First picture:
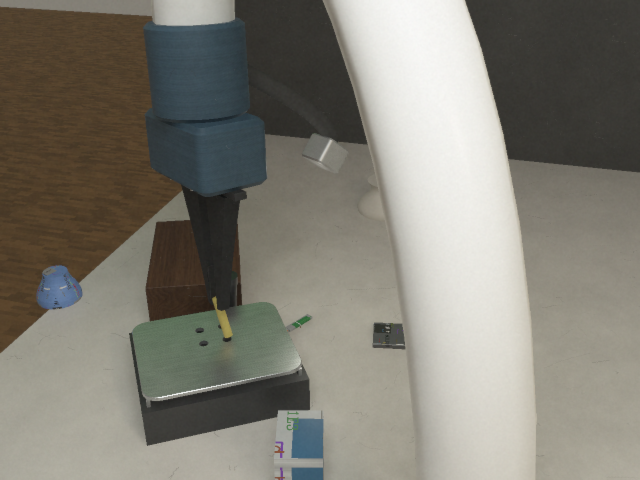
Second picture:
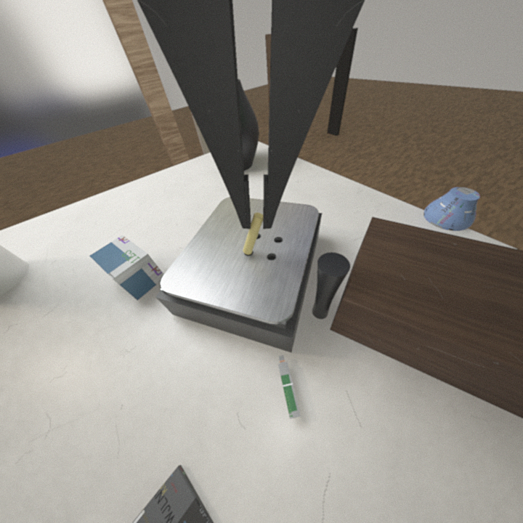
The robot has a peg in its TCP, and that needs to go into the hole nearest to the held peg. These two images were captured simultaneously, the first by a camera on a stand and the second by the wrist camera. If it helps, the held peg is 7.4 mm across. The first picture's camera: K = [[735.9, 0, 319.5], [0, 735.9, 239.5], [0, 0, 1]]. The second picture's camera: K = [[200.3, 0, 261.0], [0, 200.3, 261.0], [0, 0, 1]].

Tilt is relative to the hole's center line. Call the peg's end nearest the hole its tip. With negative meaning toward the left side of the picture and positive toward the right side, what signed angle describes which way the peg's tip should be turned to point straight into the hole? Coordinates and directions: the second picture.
+22°
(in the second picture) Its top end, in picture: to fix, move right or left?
left
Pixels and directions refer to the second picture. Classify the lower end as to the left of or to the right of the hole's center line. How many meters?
0.0010 m left
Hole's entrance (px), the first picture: (227, 339)
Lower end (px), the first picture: (228, 336)
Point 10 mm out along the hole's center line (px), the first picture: (226, 329)
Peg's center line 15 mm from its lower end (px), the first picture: (223, 320)
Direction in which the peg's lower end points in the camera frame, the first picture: [0.27, 0.94, 0.21]
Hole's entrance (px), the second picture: (248, 252)
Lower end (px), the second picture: (247, 251)
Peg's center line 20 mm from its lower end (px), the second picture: (253, 232)
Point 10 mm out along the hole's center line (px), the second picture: (246, 243)
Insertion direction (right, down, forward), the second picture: [0.09, 0.64, 0.76]
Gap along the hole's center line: 0.0027 m
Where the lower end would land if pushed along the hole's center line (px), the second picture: (247, 253)
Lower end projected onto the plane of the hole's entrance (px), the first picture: (228, 338)
